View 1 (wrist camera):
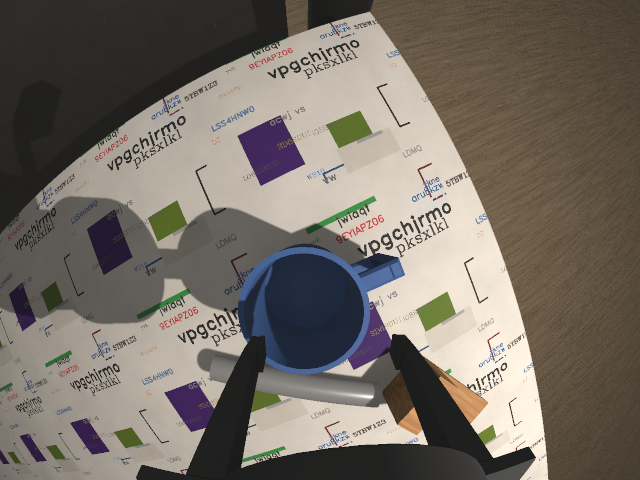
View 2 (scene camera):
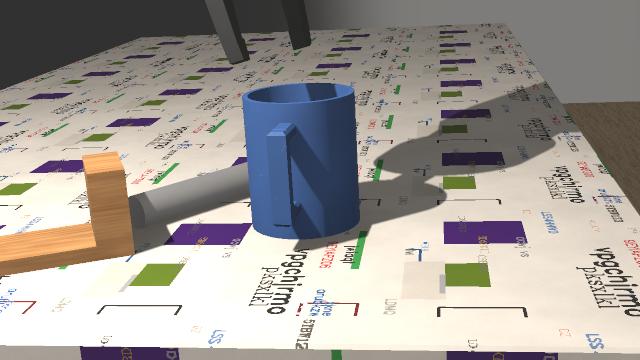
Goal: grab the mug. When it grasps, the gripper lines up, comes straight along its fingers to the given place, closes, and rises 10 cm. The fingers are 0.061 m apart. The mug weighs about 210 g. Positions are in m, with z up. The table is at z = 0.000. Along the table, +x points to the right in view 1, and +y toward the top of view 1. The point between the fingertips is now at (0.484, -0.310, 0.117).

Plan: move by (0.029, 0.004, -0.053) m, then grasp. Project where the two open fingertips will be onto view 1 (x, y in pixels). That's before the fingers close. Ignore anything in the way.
(321, 311) and (411, 309)

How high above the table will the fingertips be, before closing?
0.064 m

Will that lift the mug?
Yes

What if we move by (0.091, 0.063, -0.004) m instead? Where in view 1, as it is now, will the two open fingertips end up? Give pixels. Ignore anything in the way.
(446, 215) and (533, 219)

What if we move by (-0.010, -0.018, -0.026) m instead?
(256, 357) and (360, 357)

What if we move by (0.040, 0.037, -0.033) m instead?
(342, 264) and (440, 263)

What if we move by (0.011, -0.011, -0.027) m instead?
(291, 346) and (395, 343)

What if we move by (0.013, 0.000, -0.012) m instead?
(294, 337) and (408, 334)

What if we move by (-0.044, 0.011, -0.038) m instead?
(203, 304) and (301, 307)

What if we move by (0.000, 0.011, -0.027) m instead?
(271, 310) and (379, 309)

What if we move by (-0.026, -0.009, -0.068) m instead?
(243, 323) and (328, 324)
